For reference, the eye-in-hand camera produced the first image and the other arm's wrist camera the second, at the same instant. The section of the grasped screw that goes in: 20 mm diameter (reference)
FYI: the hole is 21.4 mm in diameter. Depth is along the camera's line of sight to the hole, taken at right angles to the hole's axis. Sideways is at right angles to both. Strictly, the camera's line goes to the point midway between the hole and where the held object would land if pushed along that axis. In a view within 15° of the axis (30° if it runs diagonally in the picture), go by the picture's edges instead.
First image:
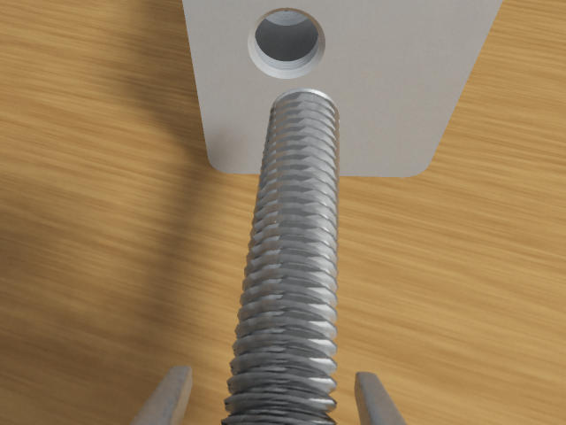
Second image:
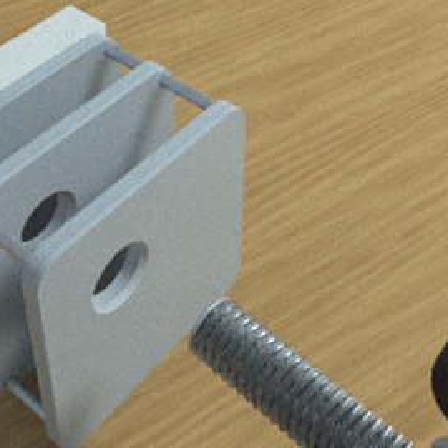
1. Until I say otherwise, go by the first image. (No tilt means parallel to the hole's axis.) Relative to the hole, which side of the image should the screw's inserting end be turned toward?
Left
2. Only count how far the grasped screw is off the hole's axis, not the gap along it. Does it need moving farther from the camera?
No.
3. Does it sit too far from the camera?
Yes.
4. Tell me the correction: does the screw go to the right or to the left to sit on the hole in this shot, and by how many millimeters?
To the left, 5.0 millimeters
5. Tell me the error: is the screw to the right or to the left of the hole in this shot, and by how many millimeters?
To the right, 5.0 millimeters
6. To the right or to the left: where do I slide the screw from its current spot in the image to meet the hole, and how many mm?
To the left, 5.0 mm
